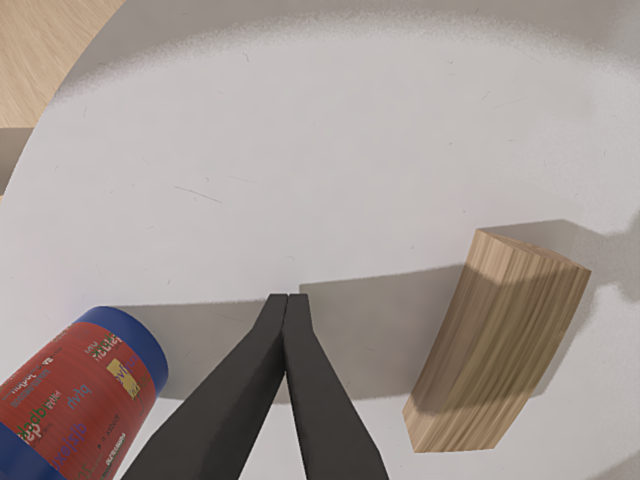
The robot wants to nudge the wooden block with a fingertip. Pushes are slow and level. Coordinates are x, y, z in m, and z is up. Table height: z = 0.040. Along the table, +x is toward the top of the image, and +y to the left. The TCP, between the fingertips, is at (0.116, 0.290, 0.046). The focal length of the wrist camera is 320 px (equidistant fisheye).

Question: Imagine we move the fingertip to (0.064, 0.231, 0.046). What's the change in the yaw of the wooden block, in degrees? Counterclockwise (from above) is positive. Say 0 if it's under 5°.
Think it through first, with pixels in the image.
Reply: The push goes from (289, 316) to (430, 412).
In the image, it goes mostly right.
The center of mass is at (492, 354). Projected to the push's height, it's at (485, 346).
The push's line passes below the center of mass.
Pushing right, below the center of mass, turns it counterclockwise.
Answer: 22

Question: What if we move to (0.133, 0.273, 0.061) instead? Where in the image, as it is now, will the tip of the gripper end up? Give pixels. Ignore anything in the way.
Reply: (343, 288)

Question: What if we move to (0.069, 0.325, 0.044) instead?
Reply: (216, 404)
